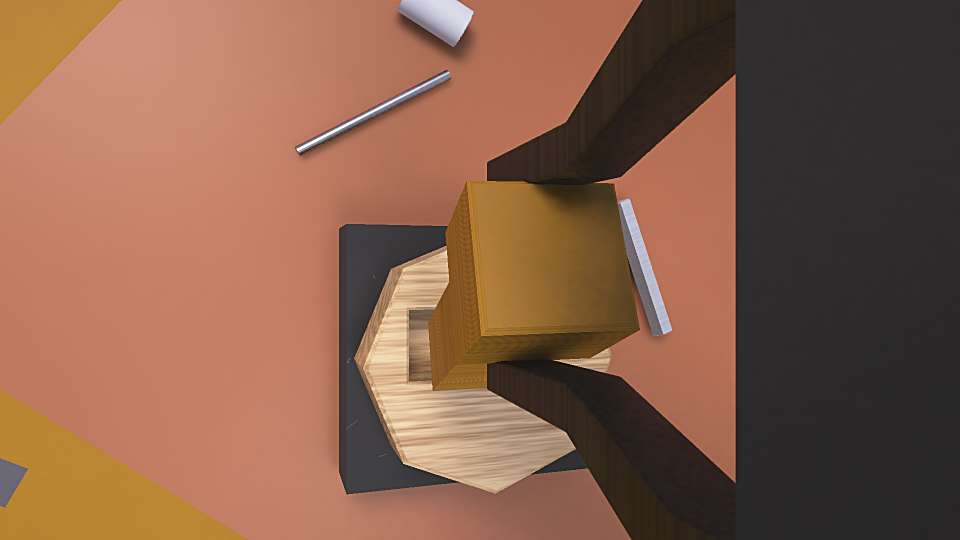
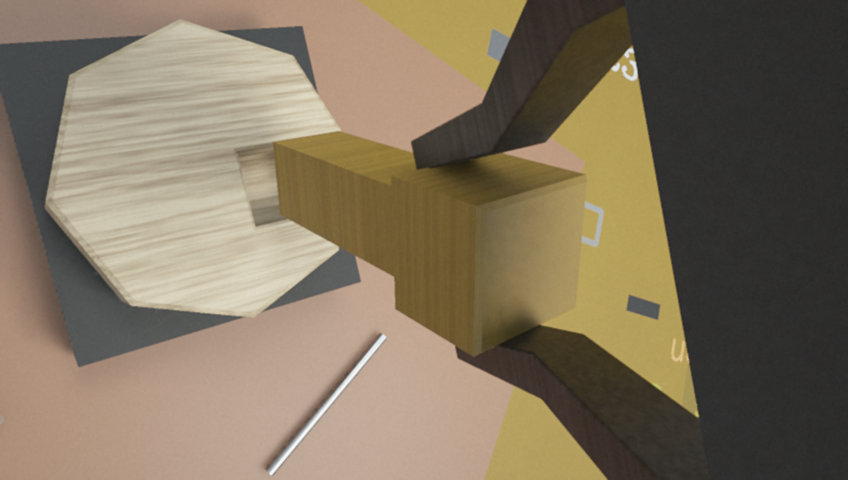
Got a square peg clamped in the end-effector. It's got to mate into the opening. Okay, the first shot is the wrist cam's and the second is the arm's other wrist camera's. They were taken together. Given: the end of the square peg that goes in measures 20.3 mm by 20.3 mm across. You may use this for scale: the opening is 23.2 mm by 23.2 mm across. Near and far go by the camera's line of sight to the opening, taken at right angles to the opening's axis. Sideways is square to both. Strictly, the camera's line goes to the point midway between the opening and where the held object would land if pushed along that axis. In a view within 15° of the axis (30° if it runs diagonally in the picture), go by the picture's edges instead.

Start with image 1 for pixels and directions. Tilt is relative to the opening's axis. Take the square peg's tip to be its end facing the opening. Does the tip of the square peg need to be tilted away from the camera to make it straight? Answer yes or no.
no

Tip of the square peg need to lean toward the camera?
Yes

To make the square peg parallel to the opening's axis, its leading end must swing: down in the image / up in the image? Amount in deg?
Up, 16 degrees

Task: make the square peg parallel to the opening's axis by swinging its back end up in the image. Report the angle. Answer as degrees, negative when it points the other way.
-16
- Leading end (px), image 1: (464, 354)
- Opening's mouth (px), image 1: (444, 344)
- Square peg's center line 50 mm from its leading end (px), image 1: (507, 305)
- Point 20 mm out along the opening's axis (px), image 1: (461, 352)
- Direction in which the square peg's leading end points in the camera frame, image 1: [-0.21, 0.34, 0.92]
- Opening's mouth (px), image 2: (283, 181)
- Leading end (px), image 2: (309, 172)
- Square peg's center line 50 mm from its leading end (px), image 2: (423, 218)
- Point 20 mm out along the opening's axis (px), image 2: (307, 174)
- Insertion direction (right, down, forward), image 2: [-0.52, 0.03, 0.85]
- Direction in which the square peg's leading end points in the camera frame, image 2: [-0.63, -0.28, 0.72]
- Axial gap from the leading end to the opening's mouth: 22.6 mm
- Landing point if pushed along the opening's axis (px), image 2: (282, 180)
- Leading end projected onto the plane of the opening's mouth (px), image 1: (444, 345)
